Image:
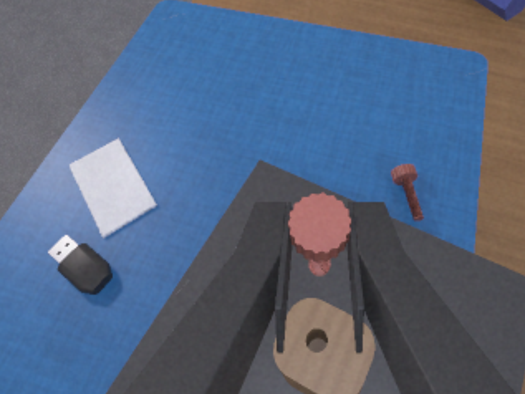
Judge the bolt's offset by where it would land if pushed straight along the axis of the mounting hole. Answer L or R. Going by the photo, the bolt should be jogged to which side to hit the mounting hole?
L
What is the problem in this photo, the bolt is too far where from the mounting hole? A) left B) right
B
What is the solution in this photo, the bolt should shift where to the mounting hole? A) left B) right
A
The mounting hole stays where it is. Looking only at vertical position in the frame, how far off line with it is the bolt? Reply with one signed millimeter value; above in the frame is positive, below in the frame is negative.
+11 mm
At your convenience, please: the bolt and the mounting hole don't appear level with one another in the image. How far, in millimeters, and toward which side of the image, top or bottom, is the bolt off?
Toward the top, 11 mm
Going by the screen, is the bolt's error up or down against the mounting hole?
The error is up on the screen.
